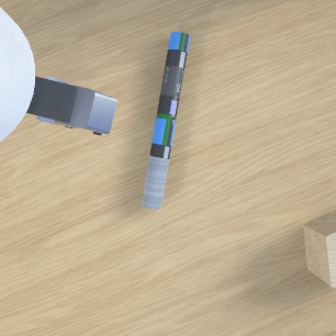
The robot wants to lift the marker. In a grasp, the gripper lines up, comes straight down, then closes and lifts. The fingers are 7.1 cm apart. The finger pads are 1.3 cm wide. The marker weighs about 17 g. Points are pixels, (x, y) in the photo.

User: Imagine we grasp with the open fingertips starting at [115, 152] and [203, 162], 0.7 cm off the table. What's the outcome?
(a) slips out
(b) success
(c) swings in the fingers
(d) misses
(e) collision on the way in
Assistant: b
